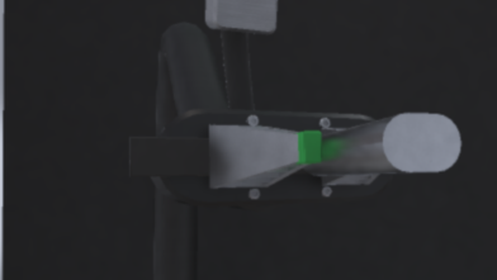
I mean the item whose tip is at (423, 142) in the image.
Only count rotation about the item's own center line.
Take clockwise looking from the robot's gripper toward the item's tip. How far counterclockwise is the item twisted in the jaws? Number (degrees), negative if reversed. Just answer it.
0

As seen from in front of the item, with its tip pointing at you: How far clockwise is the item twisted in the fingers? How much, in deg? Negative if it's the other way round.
0
